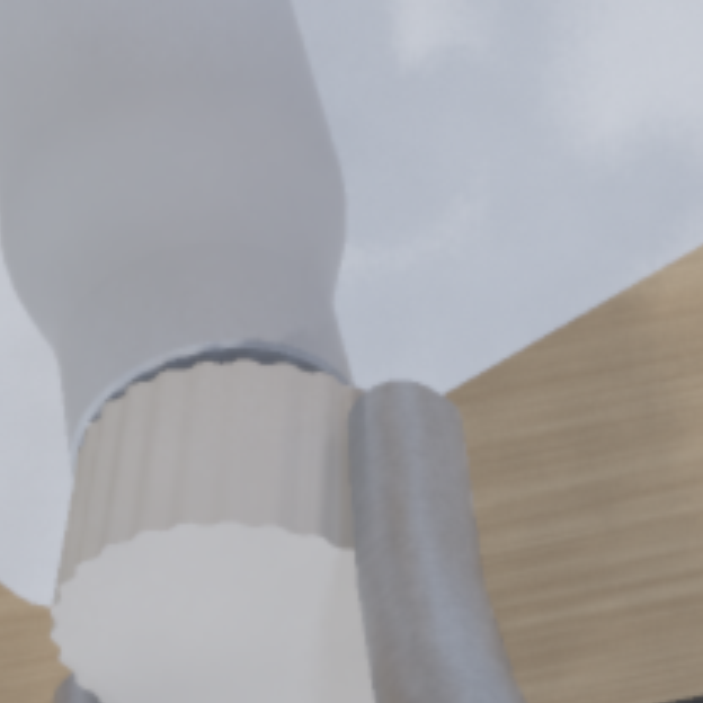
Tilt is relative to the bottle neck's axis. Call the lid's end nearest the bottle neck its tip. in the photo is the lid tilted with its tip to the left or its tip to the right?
right
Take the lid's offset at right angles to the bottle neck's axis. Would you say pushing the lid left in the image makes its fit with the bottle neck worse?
No
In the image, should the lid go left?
Yes
